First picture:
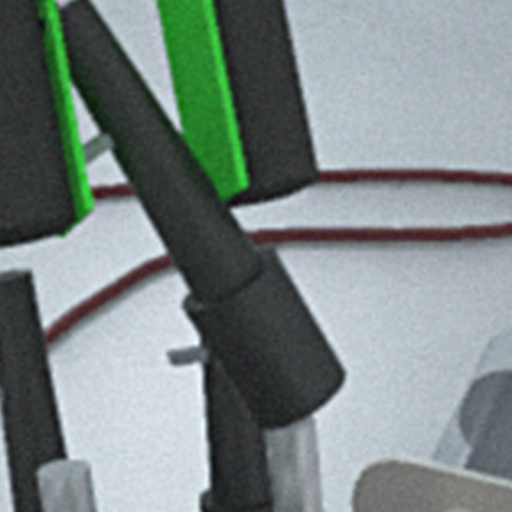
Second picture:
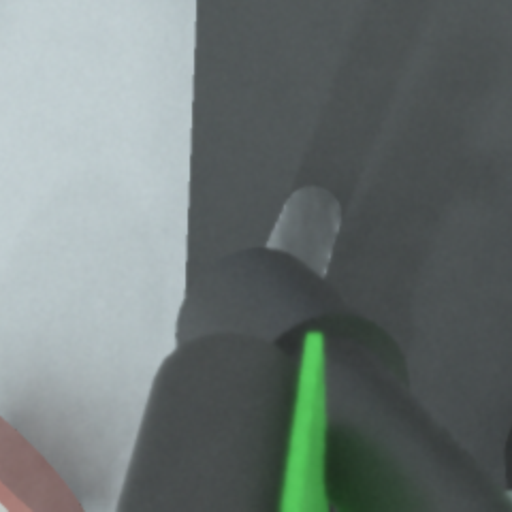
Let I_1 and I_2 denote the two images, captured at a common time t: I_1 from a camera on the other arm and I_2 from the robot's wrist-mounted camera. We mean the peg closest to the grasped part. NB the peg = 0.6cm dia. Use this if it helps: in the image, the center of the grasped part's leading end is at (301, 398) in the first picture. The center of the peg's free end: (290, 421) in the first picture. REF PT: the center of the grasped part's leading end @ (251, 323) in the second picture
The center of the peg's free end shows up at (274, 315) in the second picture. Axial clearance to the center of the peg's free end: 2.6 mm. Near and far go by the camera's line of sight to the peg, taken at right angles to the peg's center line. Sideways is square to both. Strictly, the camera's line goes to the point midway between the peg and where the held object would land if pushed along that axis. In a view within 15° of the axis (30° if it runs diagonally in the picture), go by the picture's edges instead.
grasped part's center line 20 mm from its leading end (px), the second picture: (342, 418)
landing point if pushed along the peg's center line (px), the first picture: (302, 419)
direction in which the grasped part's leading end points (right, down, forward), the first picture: [0.46, 0.73, 0.51]

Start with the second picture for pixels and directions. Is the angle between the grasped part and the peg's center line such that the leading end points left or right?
left

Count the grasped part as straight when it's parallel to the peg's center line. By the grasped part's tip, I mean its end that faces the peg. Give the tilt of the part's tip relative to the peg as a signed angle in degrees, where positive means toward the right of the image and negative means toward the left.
-24°
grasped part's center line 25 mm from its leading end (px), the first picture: (192, 220)
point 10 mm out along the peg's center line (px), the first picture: (282, 339)
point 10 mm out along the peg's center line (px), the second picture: (259, 356)
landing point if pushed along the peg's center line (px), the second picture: (255, 313)
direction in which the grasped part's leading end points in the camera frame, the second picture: [-0.42, -0.10, 0.90]
